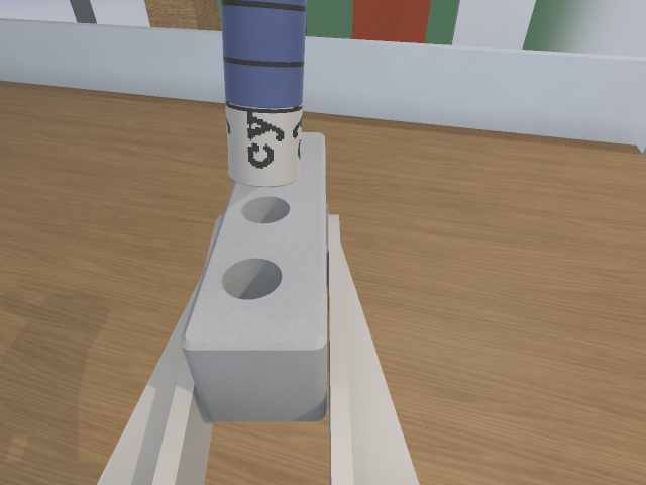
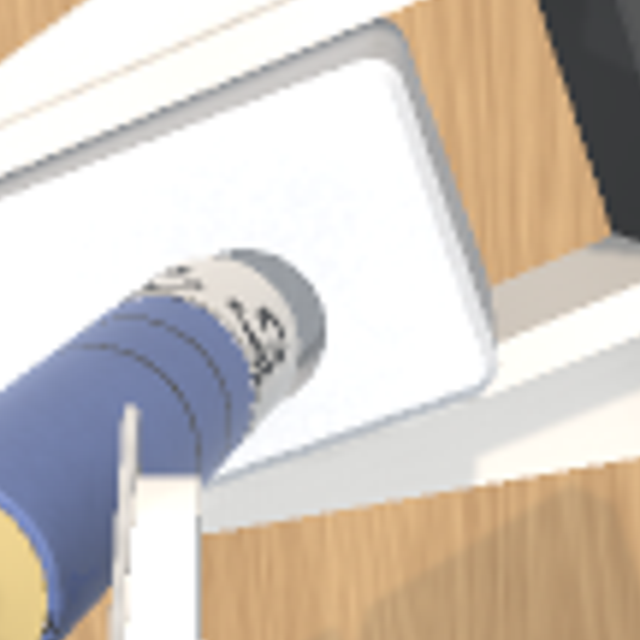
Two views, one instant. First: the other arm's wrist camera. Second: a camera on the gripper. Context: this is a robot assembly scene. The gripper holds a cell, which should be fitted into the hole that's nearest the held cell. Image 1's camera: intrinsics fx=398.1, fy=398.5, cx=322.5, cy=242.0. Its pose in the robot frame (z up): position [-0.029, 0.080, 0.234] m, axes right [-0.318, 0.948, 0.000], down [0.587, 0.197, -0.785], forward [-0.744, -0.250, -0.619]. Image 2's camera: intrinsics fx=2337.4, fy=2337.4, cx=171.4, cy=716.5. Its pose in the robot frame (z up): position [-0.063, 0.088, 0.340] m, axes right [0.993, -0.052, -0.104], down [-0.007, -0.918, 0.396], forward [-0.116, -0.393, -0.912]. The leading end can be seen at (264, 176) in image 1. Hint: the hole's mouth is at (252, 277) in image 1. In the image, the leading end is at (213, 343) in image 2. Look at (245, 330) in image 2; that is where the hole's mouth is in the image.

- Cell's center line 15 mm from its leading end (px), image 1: (264, 68)
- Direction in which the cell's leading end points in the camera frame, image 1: [-0.07, 0.87, 0.48]
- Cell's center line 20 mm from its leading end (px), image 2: (111, 435)
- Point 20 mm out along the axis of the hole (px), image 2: (222, 410)
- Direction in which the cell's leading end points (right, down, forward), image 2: [0.28, -0.38, 0.88]
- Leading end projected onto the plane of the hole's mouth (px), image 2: (240, 261)
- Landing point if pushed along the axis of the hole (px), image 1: (275, 283)
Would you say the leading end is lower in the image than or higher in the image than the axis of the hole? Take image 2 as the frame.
Higher
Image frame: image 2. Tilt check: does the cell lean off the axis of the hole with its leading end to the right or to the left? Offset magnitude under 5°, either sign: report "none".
Right
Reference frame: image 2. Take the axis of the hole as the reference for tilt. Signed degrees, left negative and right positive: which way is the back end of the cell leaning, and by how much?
-10.6°
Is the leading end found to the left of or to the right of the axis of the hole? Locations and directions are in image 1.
Right
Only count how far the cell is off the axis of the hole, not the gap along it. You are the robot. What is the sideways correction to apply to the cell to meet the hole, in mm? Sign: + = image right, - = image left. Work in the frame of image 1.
-4.2 mm
